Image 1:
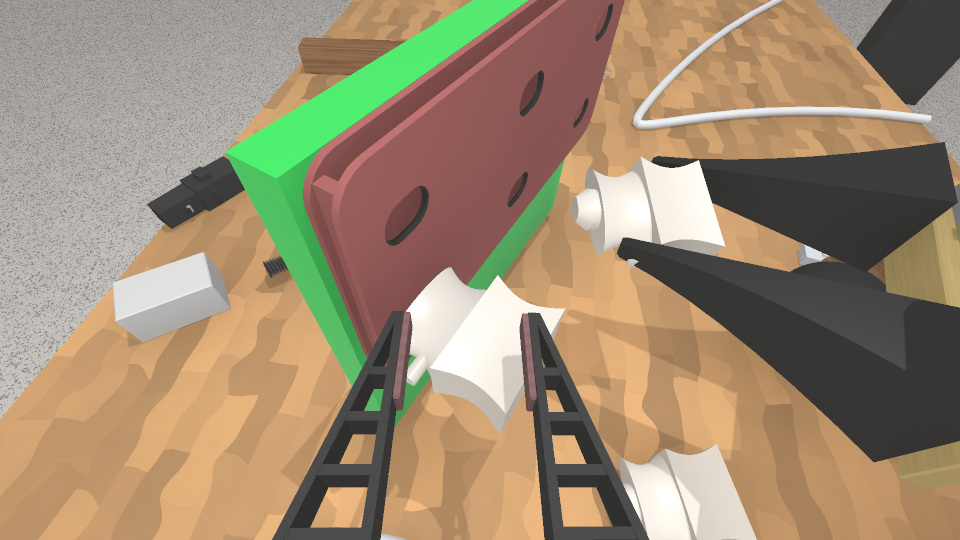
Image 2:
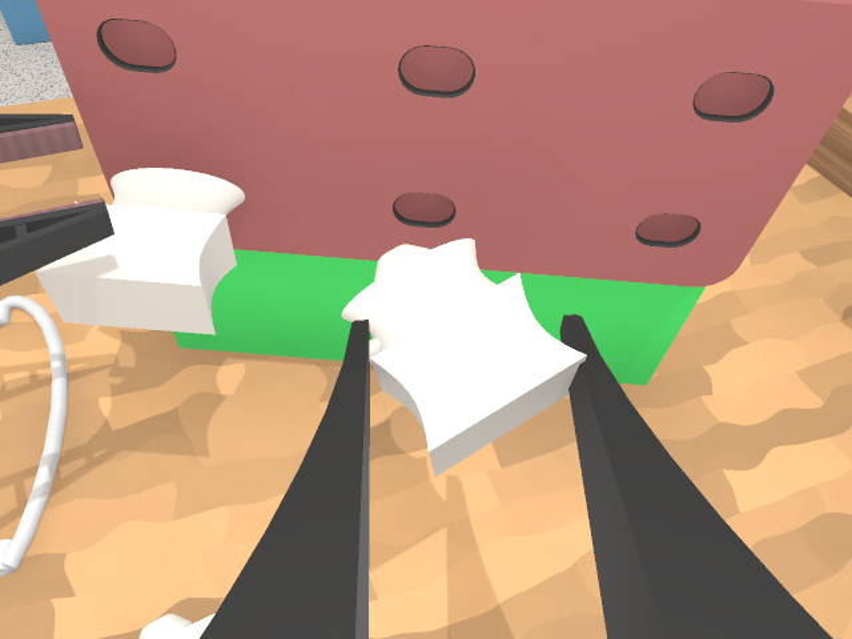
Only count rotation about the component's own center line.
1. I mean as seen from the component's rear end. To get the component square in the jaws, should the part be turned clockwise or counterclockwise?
Clockwise

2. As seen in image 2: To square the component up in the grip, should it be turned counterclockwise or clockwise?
Clockwise

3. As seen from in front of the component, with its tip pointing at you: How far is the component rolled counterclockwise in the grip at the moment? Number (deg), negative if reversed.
-6

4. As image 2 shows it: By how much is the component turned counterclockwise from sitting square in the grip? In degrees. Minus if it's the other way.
6
